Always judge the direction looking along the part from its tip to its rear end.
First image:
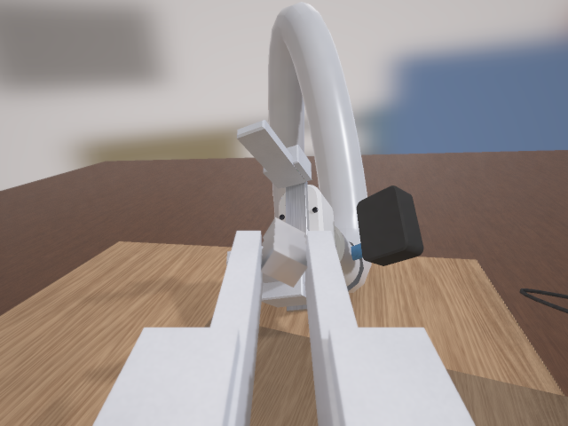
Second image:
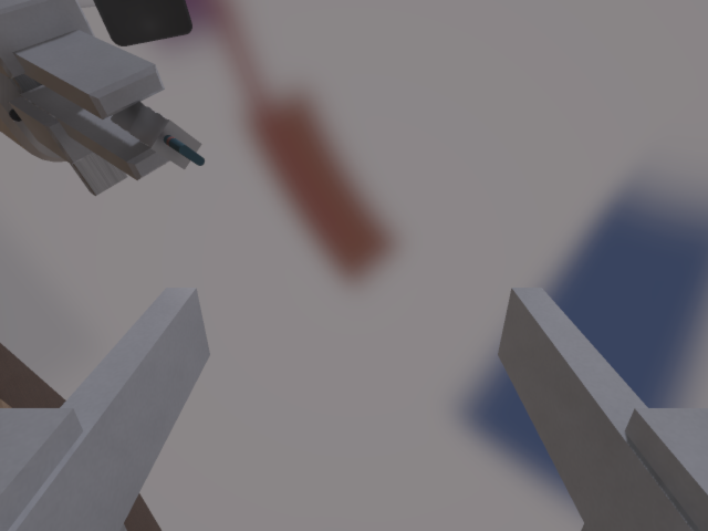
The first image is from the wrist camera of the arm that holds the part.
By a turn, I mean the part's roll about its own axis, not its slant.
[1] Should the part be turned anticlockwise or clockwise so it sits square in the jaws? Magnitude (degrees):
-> 30° clockwise
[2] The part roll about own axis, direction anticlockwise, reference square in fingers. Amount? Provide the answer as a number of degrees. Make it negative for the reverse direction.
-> 30
